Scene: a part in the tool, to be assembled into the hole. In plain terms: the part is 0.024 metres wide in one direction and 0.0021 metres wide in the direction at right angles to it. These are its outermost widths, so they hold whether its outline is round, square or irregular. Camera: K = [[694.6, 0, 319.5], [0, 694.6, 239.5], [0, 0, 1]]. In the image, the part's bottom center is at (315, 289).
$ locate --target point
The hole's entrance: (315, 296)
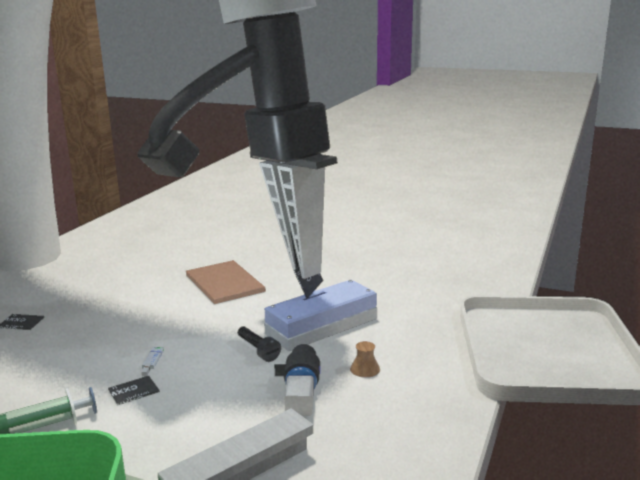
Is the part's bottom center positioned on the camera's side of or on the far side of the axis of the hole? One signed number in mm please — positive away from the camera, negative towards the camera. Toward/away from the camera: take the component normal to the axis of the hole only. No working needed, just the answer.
3.0

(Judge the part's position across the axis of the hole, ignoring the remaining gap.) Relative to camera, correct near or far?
Near

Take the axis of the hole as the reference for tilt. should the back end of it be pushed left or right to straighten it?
right

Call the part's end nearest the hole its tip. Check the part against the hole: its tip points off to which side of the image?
Right

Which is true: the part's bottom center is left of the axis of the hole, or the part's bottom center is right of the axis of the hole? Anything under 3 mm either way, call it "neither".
neither

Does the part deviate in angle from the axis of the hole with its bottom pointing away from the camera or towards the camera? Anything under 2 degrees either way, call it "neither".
Away

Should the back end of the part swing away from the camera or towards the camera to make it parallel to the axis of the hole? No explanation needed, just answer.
Away

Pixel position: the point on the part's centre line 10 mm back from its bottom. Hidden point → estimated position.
(311, 281)

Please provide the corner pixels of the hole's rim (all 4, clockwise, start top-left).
(302, 299), (325, 291), (327, 292), (304, 300)

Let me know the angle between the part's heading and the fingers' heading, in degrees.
21 degrees

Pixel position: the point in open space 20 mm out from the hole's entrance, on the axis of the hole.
(314, 275)

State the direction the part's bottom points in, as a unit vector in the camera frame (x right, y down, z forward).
[0.33, 0.76, 0.55]

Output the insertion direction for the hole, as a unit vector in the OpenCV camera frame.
[0.02, 0.93, 0.36]

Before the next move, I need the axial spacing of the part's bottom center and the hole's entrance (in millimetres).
4.8 mm

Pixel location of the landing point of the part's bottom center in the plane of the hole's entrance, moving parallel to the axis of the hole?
(315, 294)

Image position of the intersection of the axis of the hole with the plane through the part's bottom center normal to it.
(314, 291)
